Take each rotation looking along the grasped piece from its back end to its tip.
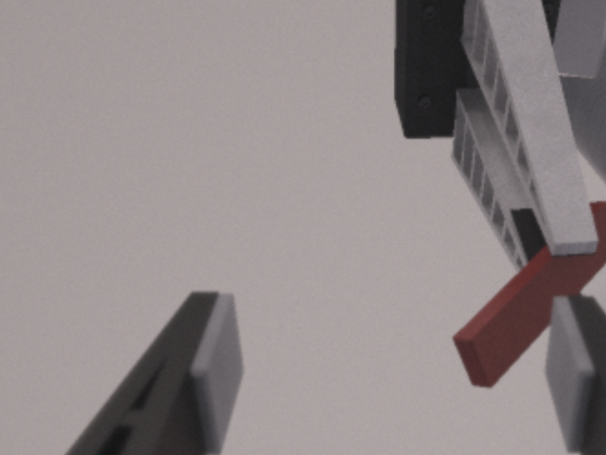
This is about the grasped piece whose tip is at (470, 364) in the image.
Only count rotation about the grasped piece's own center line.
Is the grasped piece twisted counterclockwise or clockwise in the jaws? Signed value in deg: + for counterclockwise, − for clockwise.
-31
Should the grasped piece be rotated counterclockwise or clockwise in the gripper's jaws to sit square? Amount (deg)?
31 degrees counterclockwise
